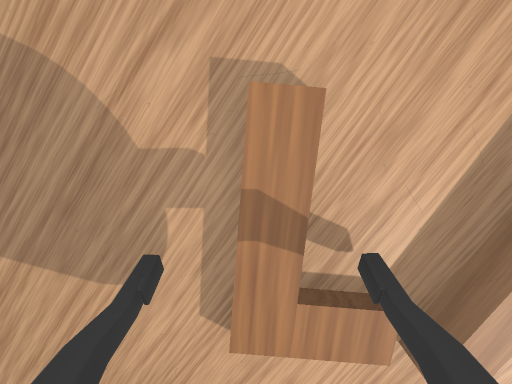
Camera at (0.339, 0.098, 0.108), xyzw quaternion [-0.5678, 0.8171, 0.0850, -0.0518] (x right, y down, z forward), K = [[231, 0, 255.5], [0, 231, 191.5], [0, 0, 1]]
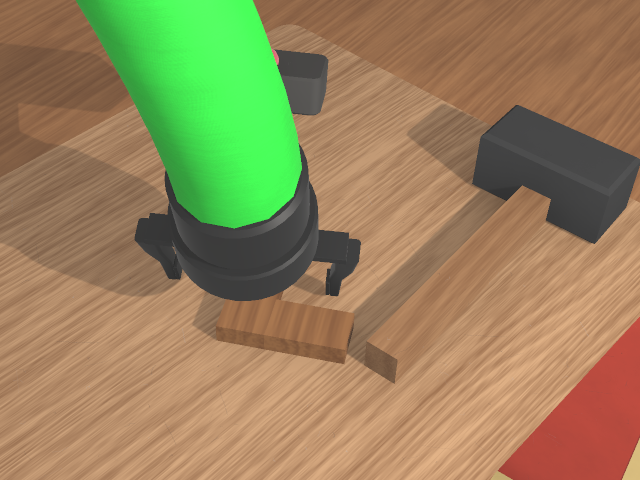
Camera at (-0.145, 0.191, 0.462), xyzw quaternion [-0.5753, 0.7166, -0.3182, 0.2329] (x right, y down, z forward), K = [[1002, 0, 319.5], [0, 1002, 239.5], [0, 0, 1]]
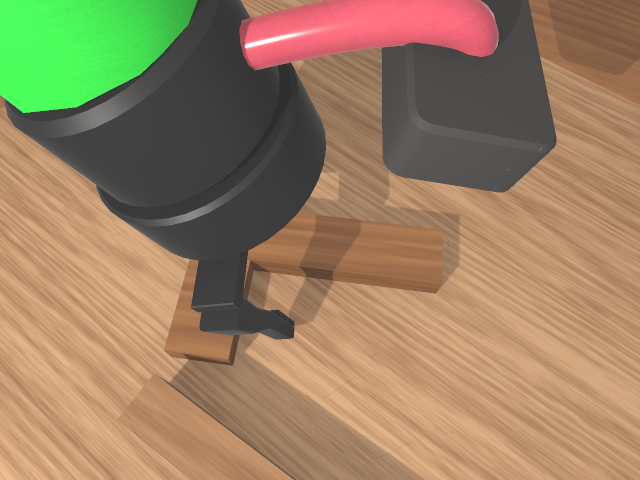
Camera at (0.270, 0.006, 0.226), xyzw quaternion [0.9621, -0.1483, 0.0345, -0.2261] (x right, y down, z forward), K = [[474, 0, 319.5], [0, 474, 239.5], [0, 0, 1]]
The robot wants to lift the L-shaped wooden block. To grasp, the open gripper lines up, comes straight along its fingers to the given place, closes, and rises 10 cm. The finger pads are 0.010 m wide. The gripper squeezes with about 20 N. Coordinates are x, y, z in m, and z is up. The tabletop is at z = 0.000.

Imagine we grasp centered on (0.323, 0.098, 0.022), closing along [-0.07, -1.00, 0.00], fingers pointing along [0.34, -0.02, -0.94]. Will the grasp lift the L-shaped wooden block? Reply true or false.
false
